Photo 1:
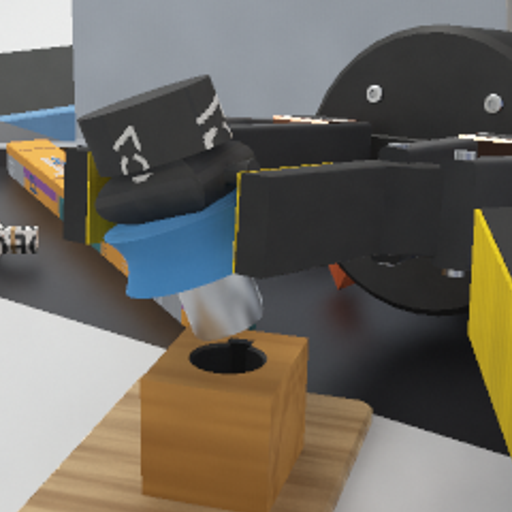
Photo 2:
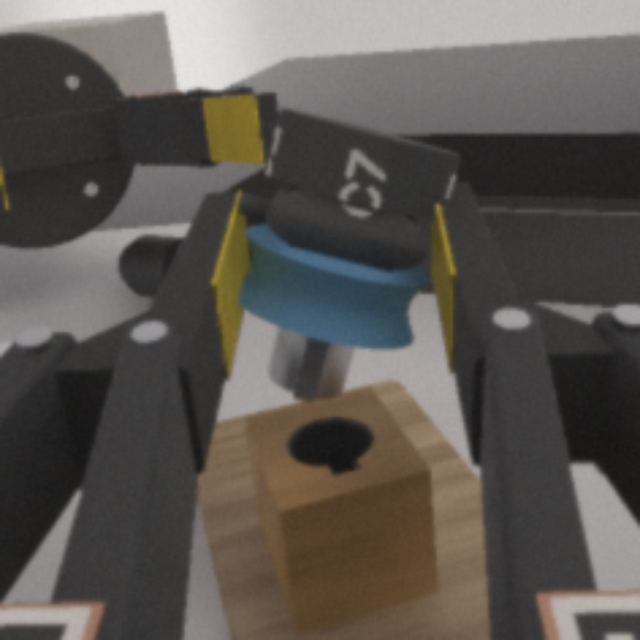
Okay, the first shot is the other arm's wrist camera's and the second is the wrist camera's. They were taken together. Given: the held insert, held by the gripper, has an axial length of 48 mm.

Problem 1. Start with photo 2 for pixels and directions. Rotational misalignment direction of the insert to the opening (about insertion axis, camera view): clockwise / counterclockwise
clockwise

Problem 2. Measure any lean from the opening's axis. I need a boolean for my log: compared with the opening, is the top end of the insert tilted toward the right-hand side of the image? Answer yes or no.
yes

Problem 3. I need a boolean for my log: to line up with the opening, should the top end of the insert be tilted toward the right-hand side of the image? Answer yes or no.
no

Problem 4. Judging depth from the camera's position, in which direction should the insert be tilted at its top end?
Toward the camera's position

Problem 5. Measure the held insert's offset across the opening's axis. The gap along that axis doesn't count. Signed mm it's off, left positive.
3.3 mm

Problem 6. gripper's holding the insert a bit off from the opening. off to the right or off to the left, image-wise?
to the left

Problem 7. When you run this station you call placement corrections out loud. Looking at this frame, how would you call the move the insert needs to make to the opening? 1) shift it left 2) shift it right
2

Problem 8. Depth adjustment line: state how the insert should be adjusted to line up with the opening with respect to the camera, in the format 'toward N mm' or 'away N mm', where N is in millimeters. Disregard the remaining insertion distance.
toward 5.3 mm
